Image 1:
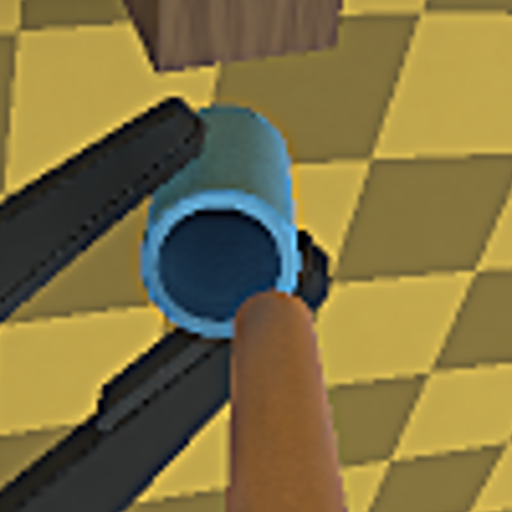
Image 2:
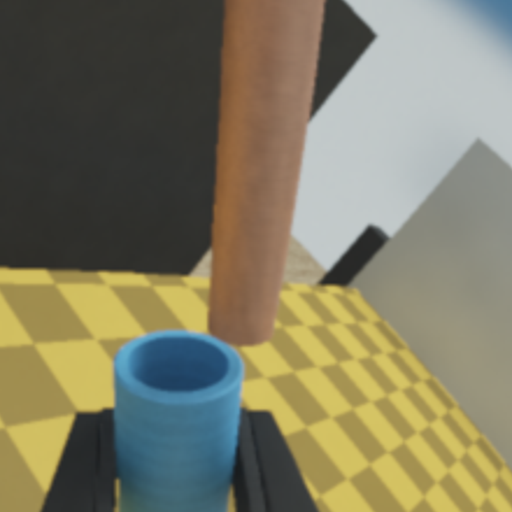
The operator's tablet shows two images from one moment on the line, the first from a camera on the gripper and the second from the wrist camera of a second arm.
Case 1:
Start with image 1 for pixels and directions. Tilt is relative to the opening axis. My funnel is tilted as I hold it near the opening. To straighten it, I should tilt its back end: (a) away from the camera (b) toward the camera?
b

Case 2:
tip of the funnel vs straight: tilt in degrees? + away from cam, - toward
-2.1°

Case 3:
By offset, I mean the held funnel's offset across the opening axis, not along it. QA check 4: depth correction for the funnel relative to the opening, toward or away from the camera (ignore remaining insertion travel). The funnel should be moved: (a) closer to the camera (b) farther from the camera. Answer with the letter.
a

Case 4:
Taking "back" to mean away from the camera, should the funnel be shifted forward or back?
forward

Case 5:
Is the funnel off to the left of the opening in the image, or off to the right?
It's off to the right.
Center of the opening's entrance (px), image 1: (219, 265)
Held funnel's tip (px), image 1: (273, 327)
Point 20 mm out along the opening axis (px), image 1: (215, 339)
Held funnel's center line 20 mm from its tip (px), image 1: (279, 418)
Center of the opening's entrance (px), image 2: (178, 362)
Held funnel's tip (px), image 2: (240, 328)
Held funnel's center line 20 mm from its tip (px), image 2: (257, 177)
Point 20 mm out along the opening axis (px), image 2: (182, 215)
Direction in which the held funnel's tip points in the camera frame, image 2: [-0.03, 0.82, 0.58]
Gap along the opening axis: 4.6 mm
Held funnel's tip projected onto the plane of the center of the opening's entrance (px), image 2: (237, 358)
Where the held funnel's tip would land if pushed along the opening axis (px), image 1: (272, 310)

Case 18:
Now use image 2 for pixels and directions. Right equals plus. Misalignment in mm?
7.6 mm
